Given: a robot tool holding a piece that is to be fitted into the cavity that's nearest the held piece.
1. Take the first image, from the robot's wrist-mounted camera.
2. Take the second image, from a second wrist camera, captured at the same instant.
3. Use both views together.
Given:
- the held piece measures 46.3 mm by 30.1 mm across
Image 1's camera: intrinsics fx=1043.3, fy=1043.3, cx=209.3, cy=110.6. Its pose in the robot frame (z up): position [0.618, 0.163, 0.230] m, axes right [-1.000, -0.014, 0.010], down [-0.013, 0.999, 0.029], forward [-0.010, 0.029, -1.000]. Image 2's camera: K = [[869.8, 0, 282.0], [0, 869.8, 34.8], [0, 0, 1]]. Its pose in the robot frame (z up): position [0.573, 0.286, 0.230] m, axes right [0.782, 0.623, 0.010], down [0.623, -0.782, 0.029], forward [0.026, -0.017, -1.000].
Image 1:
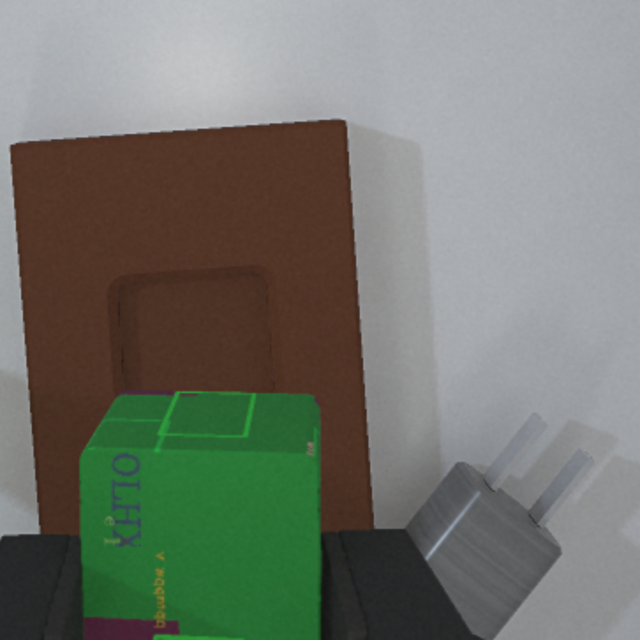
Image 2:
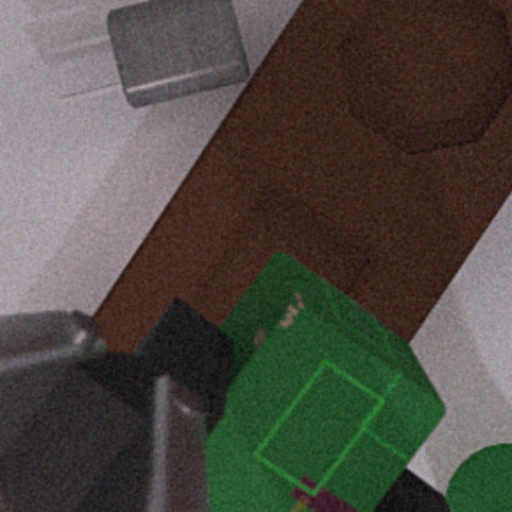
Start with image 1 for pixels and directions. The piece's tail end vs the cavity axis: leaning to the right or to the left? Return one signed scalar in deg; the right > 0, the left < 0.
-6.8
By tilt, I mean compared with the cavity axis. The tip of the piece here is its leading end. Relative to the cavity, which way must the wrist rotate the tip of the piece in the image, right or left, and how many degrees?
Left, 6.8 degrees
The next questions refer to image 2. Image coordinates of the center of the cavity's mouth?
(269, 301)
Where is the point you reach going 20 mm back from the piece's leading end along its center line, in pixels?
(279, 464)
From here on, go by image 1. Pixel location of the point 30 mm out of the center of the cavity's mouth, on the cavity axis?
(199, 442)
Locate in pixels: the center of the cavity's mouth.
(199, 392)
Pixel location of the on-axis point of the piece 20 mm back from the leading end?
(203, 618)
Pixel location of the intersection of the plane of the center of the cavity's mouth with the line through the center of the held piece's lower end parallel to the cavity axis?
(213, 408)
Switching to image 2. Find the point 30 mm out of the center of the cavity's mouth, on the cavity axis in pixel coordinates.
(269, 347)
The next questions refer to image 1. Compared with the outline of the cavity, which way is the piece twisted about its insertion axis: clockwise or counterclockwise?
It's twisted clockwise.
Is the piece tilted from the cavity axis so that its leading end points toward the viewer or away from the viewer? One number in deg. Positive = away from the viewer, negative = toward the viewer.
-1.0
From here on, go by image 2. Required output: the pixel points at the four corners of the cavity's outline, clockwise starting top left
(270, 188), (374, 257), (269, 414), (164, 345)
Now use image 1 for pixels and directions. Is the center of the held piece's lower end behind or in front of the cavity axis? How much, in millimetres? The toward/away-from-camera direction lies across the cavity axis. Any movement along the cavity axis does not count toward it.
Behind, 3.4 mm
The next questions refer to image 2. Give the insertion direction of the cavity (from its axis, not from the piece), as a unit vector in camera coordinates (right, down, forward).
[-0.01, -0.03, 1.00]
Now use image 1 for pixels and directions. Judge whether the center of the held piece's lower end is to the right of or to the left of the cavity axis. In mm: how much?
Right, 2.8 mm
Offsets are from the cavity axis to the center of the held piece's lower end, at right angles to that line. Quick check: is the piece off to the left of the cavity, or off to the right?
It's off to the right.
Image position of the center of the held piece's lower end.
(218, 546)
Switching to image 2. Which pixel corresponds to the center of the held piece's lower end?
(266, 399)
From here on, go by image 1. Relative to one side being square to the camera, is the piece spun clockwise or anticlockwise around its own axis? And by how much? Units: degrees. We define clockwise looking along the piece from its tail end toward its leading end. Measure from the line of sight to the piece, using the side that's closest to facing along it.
Anticlockwise, 12.5°
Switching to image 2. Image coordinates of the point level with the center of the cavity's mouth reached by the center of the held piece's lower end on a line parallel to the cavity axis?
(268, 284)
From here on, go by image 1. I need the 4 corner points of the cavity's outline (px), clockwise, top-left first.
(115, 284), (266, 273), (282, 499), (132, 511)
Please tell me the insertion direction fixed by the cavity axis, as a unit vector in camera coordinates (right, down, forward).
[-0.01, -0.03, 1.00]
